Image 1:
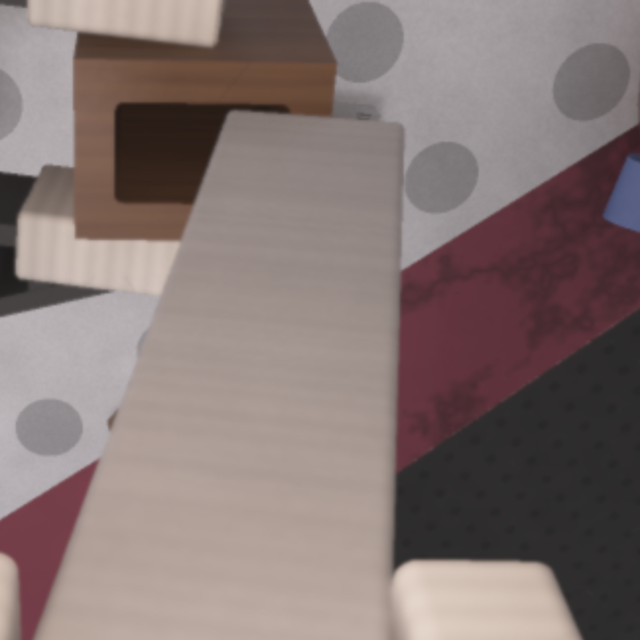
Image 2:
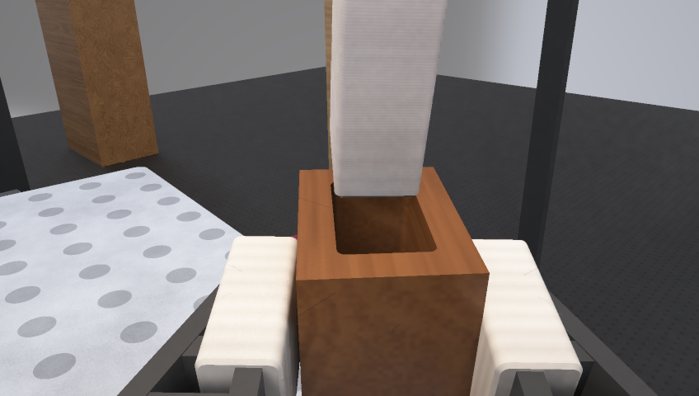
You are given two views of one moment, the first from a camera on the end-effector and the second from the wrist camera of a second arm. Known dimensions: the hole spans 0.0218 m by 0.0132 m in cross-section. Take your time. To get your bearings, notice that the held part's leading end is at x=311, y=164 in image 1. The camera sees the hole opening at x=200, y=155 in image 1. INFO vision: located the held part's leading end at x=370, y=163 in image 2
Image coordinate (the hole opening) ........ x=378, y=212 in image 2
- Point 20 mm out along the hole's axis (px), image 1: x=207, y=215
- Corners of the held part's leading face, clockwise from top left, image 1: x=236, y=116, x=395, y=127, x=383, y=210, x=231, y=198
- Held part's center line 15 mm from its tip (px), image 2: x=376, y=80
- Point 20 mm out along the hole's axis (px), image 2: x=382, y=77
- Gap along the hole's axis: 2.0 mm
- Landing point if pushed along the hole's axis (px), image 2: x=369, y=173
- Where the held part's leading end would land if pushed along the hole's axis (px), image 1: x=309, y=158

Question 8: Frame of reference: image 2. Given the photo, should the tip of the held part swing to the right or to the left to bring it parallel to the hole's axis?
Right

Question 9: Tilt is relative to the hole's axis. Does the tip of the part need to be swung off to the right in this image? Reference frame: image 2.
Yes.

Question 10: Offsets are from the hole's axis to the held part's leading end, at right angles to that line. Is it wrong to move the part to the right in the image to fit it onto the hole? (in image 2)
No

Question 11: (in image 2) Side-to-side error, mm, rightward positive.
-1.5 mm

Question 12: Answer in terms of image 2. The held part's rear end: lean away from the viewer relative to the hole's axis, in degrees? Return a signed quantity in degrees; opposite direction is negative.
-10

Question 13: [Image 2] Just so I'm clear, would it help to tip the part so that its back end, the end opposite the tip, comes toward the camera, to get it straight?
No

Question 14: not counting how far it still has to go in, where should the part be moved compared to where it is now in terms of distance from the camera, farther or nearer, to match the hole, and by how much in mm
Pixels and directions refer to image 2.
nearer, 13.7 mm

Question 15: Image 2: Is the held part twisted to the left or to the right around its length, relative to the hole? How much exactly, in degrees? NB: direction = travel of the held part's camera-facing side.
0 deg

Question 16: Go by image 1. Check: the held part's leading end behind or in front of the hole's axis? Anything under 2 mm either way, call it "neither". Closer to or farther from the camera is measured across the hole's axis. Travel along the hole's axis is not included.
Behind

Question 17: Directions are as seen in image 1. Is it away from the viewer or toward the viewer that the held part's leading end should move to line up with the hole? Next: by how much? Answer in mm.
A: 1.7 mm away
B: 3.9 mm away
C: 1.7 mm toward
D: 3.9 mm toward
D
